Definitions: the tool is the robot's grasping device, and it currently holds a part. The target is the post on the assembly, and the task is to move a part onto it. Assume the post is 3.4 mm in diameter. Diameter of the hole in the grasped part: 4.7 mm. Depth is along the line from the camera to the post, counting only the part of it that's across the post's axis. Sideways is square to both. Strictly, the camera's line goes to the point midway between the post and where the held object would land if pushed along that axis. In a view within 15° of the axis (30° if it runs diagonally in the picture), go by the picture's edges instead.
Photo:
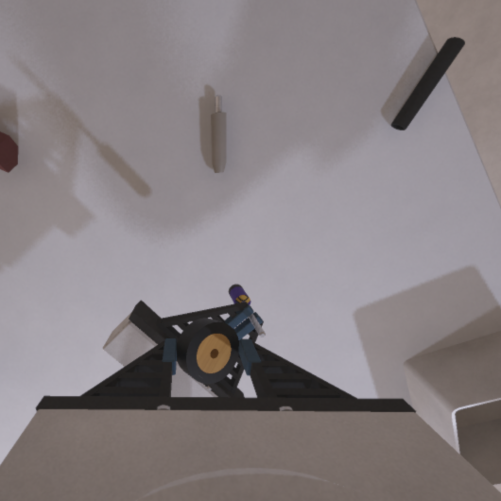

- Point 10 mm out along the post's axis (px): (268,344)
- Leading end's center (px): (201,347)
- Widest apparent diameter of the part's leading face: 60 px
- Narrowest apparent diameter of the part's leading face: 48 px
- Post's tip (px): (262,335)

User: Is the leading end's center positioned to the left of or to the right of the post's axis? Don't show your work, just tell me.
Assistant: Left

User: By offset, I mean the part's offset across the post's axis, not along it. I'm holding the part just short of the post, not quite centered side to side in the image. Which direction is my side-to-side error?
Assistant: Leftward.
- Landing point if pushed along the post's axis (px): (200,338)
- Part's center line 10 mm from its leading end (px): (213,353)
